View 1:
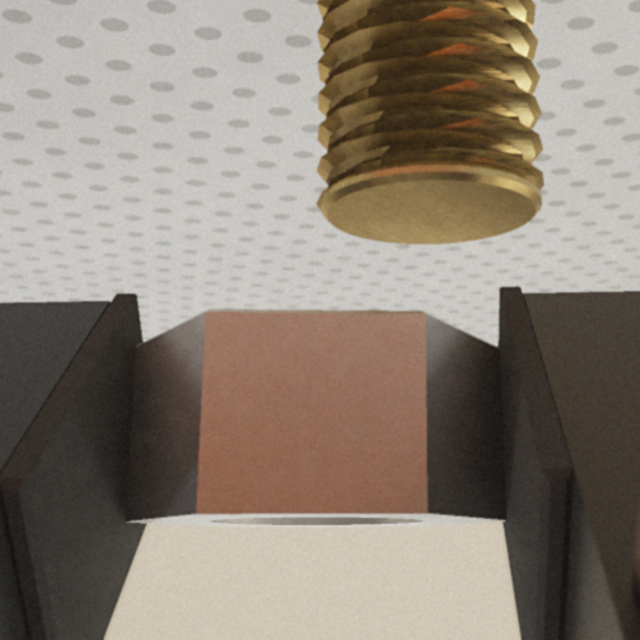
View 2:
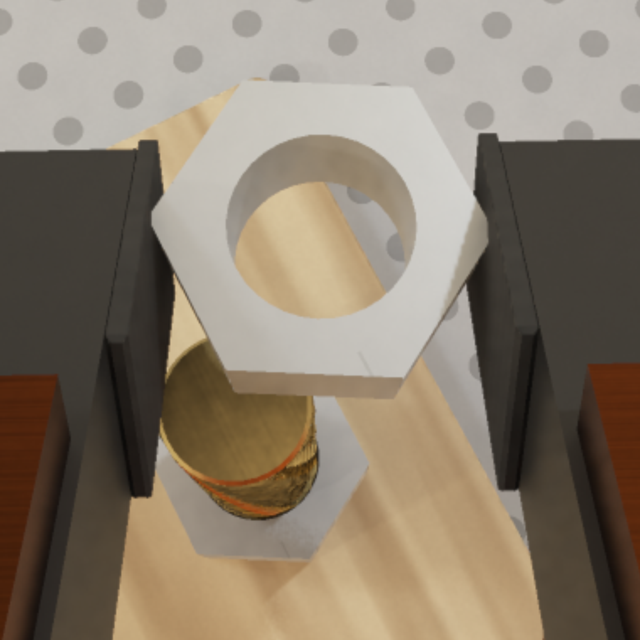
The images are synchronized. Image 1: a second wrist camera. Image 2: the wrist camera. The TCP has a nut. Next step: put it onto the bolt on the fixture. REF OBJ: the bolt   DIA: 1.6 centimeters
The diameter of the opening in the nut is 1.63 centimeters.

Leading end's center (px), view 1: (320, 346)
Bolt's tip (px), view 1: (431, 215)
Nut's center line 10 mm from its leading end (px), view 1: (318, 473)
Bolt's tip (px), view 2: (234, 407)
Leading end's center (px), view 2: (319, 263)
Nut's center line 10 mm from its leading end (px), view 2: (320, 236)
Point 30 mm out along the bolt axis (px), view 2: (206, 347)
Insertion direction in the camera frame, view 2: [0.01, 0.23, 0.97]
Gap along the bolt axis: 6.7 mm
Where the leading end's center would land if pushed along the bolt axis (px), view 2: (320, 280)
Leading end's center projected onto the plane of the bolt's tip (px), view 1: (320, 265)
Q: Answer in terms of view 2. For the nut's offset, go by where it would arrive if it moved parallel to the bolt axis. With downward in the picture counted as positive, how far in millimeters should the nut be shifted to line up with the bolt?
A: +12.8 mm
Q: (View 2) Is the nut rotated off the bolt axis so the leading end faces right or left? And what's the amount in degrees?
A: Left, 1°
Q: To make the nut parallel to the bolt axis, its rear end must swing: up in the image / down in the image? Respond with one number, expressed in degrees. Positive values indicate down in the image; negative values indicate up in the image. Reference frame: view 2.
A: -1
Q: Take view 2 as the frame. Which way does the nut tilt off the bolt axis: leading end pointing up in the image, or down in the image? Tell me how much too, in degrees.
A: Up, 1°
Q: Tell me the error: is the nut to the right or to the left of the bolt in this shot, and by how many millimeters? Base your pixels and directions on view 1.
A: To the left, 8.3 millimeters
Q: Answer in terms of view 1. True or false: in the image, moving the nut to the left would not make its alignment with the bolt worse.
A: False
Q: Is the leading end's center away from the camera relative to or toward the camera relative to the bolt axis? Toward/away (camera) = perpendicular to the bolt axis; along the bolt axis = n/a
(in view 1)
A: Away
